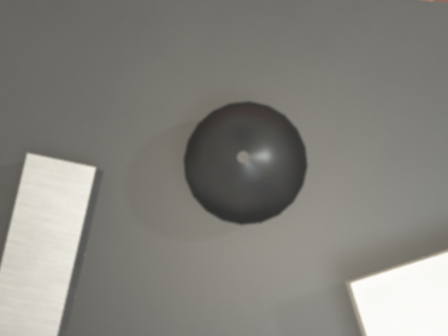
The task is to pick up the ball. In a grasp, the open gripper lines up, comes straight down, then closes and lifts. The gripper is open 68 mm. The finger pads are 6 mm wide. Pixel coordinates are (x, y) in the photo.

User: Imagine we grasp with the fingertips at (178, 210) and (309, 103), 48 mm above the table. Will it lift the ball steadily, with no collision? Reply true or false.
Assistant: false
